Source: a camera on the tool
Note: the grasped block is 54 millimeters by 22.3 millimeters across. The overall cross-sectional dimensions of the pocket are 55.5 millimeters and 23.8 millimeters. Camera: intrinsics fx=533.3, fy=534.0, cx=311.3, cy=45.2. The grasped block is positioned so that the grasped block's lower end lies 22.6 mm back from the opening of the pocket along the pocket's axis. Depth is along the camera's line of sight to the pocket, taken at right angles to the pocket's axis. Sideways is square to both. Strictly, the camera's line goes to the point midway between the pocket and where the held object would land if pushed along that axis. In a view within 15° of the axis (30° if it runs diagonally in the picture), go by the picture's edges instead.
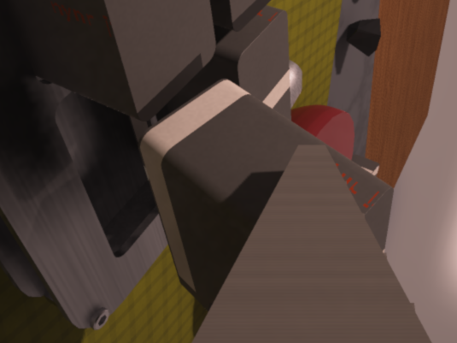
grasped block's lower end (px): (203, 190)
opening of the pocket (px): (125, 159)
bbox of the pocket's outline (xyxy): [50, 39, 176, 263]
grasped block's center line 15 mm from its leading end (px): (250, 230)
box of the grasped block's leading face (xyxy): [134, 73, 249, 288]
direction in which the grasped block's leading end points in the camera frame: [-0.76, -0.41, 0.51]
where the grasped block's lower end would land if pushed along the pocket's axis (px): (124, 154)
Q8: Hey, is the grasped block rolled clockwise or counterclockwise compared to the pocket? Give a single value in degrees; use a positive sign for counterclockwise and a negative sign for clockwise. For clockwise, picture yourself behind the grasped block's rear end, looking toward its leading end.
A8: 0
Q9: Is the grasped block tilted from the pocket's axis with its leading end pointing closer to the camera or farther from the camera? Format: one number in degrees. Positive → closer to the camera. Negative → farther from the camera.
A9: -7
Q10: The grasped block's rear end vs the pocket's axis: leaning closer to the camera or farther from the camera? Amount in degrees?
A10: closer, 7°
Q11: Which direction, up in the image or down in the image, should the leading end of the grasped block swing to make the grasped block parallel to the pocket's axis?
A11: down
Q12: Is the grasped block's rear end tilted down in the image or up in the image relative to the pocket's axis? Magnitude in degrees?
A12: down, 12°
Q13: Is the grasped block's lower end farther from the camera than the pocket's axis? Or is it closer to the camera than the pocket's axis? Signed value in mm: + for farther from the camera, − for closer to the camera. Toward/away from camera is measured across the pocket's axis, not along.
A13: -1.5
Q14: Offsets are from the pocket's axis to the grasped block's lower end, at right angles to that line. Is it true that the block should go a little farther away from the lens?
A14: Yes
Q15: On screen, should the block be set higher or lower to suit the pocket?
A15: lower
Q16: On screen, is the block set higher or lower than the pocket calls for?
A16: higher
